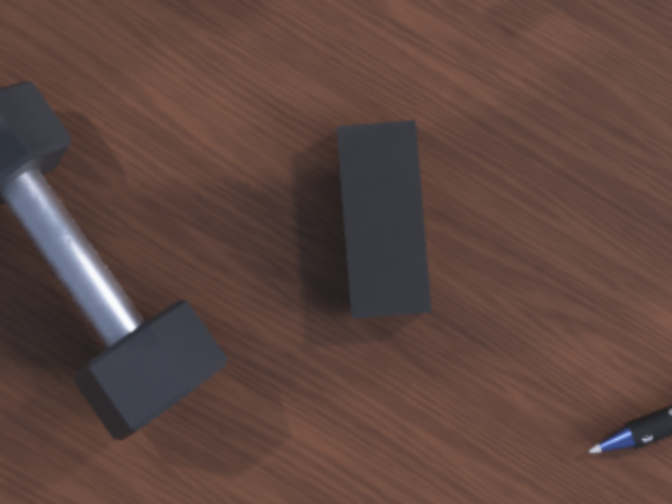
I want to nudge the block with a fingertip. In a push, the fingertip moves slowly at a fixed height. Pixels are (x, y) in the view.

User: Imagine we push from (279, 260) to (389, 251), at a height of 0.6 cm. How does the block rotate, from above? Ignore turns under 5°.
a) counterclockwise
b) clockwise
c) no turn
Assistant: a
